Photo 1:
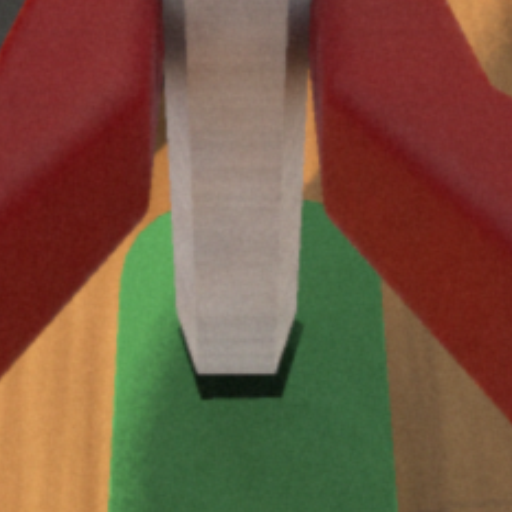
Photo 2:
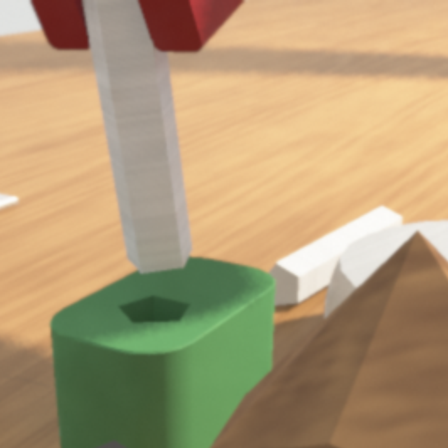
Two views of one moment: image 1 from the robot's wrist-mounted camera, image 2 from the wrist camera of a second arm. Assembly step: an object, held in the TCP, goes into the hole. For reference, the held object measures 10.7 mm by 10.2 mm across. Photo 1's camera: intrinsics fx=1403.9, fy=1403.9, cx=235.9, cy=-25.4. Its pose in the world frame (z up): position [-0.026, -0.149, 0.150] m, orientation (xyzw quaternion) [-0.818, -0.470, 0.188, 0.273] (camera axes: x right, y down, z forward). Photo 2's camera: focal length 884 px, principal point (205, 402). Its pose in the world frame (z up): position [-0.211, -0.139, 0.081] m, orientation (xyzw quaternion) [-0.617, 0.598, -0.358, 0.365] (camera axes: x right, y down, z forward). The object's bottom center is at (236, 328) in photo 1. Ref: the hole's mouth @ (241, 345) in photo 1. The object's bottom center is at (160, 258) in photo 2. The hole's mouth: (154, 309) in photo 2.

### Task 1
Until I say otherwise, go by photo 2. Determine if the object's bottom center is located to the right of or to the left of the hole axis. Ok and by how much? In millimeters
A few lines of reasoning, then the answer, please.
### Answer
Bottom at (160, 258), hole at (154, 309)
Gap along the axis ≈ 8.2 mm
Pushed straight in, it lands at (161, 305)
Its miss has a component of 6.8 px right
Scale that way ≈ 6.09 px/mm
Offset = 6.8 / 6.09 = 1.1 mm
So: right, 1.1 mm
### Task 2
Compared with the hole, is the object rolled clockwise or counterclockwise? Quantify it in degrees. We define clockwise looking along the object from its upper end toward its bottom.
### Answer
0°
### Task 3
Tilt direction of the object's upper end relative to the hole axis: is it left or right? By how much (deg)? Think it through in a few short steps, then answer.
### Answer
Bottom at (160, 258)
30 mm back along its center line: (131, 65)
If it were straight, that would be at (156, 60)
The difference has a component of 25.1 px left
At about 6.99 px/mm, that's 25.1 / 6.99 = 3.6 mm
Its upper end leans asin(3.6 / 30) = 7° that way, so its bottom points right
So: left, 7°
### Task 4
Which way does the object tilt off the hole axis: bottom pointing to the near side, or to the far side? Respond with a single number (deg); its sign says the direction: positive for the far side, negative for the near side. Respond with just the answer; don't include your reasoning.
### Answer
5
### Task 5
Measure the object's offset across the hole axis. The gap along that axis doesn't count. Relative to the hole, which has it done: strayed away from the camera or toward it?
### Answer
away
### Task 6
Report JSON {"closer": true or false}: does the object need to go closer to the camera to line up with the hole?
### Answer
{"closer": true}
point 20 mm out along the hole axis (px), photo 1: (229, 245)
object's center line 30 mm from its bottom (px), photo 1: (236, 103)
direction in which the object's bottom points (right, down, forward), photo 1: [0.00, 0.73, 0.69]
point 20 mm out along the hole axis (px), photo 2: (151, 188)
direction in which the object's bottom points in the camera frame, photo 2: [0.11, 0.82, 0.56]
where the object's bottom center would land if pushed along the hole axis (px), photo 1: (240, 365)
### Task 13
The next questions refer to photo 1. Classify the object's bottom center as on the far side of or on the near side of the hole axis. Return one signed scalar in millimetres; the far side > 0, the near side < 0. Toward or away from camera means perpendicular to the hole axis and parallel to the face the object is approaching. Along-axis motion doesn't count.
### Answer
-2.0
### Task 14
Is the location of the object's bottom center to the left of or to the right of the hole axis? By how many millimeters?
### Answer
left, 0.2 mm
